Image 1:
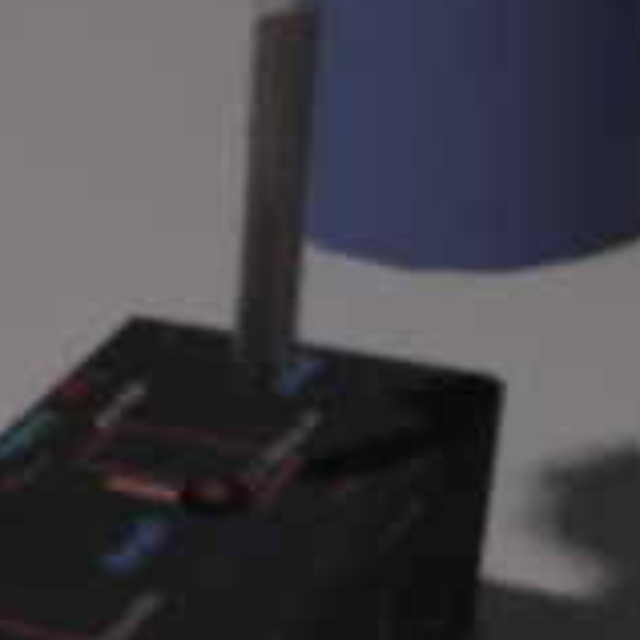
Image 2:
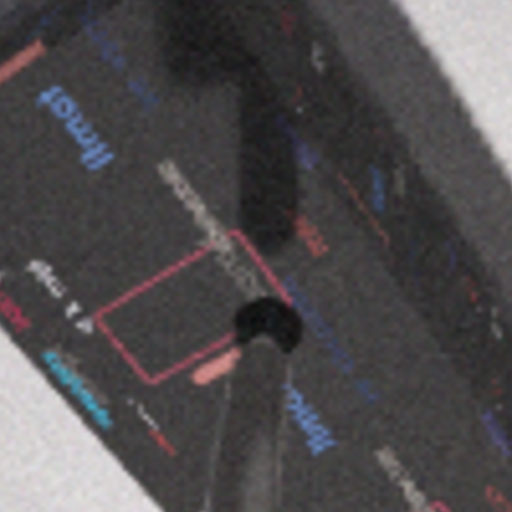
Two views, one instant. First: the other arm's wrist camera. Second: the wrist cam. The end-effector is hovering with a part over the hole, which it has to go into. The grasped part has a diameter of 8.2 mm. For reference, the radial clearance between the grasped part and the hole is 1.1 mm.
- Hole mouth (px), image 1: (217, 498)
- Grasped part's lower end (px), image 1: (261, 399)
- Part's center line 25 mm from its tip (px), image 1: (274, 211)
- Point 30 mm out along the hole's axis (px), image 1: (231, 280)
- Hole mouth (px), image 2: (267, 328)
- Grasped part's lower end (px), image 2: (264, 341)
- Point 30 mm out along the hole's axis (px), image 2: (250, 444)
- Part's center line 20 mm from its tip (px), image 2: (252, 422)
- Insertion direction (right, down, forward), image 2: [0.02, -0.63, 0.78]
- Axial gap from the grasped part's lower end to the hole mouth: 12.9 mm
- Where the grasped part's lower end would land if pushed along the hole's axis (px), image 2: (271, 296)
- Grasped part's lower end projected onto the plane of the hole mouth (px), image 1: (254, 490)
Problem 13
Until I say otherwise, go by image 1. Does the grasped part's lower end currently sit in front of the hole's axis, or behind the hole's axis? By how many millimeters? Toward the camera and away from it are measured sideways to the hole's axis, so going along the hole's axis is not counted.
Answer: 2.7 mm behind
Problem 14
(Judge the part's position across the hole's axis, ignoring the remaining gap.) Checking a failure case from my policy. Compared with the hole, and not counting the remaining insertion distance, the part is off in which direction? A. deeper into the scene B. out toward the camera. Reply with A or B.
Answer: A
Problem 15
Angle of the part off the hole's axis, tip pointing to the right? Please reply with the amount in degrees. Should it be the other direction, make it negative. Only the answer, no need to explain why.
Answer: 0
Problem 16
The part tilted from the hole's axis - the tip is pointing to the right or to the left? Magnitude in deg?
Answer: 0 deg
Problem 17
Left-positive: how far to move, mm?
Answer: 4.6 mm
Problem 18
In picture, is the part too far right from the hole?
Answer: Yes
